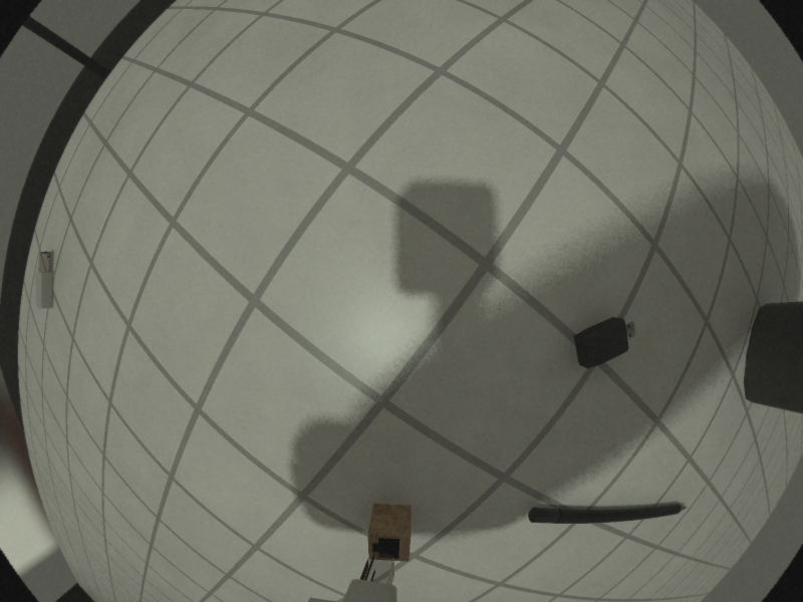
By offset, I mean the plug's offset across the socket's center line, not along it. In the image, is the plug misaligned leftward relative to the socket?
Yes
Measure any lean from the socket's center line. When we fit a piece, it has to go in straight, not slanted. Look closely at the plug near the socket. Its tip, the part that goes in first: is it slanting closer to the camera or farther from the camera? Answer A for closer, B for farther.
B
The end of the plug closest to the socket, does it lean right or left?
It leans right.
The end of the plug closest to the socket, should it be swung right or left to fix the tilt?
It should be swung left.
